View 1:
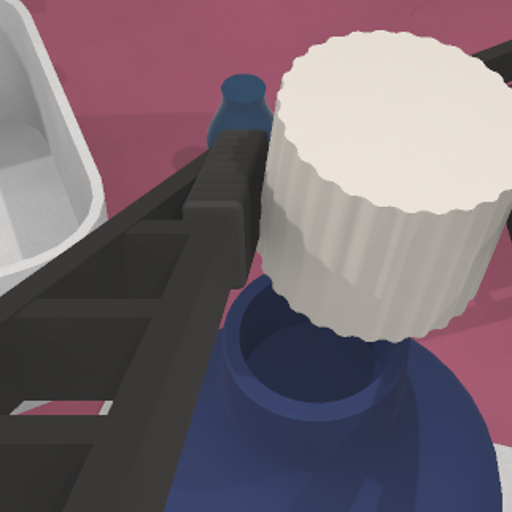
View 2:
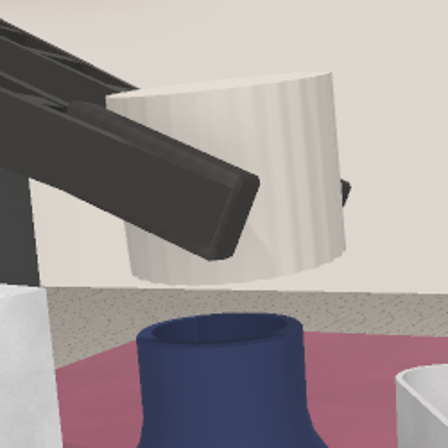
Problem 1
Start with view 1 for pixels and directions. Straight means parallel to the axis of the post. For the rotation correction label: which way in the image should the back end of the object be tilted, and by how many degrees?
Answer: Left, 6°

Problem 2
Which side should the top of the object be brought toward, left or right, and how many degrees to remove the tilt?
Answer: Left, 6°

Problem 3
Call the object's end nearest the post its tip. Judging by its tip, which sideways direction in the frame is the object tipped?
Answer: Left

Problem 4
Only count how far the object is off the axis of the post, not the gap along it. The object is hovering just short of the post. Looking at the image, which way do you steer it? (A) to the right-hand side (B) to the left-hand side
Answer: B

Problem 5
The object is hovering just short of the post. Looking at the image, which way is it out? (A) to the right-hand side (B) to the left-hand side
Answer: A

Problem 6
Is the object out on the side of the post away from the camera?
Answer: Yes

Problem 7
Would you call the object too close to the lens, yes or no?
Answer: No

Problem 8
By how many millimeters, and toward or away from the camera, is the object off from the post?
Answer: 6 mm away from the camera.
